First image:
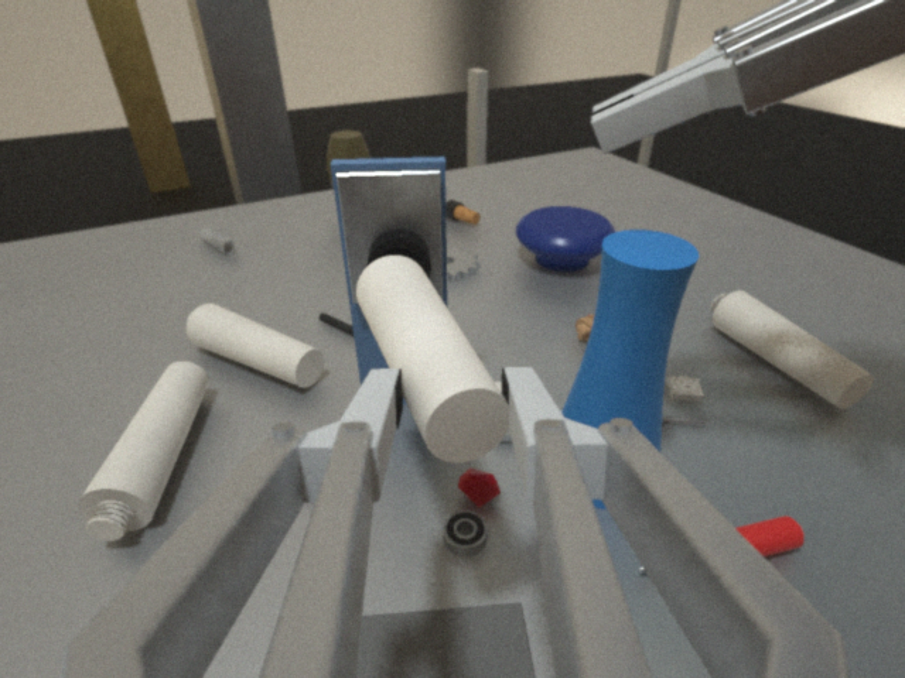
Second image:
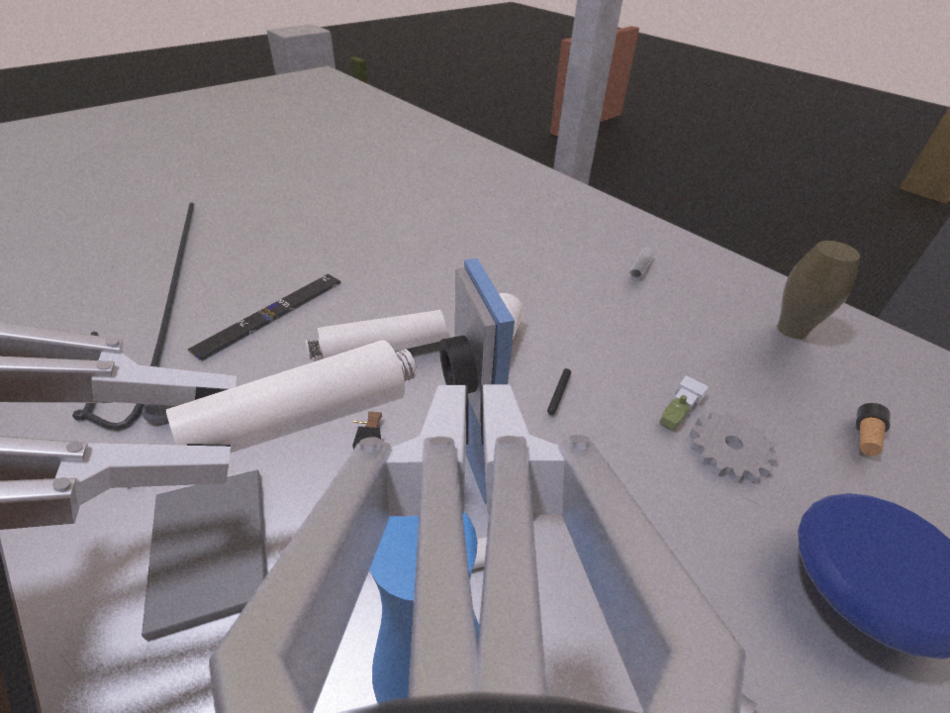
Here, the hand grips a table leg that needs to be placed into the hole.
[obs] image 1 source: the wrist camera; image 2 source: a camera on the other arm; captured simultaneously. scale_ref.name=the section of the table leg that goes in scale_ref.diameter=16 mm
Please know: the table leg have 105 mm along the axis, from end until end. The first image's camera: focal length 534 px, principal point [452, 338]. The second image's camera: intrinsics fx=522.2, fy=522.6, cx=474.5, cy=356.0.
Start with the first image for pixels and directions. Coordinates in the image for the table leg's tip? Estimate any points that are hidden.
[387, 280]
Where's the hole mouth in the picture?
[399, 268]
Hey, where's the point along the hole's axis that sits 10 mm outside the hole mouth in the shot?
[398, 278]
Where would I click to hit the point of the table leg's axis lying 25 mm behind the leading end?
[400, 304]
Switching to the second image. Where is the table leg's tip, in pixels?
[409, 363]
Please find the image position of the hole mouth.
[447, 367]
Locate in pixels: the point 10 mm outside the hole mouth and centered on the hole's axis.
[427, 371]
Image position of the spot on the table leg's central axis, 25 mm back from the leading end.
[362, 378]
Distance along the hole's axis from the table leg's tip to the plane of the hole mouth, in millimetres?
18.1 mm
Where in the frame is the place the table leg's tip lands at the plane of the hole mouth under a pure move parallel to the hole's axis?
[444, 356]
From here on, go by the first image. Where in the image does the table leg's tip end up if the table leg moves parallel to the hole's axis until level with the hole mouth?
[388, 261]
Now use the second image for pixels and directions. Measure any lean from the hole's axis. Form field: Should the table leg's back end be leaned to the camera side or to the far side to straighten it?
The back end should be leaned 14.0° to the far side.
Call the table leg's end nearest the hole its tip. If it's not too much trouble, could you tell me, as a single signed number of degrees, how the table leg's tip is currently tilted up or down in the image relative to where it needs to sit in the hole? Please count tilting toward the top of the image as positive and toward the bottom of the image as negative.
+6.2°
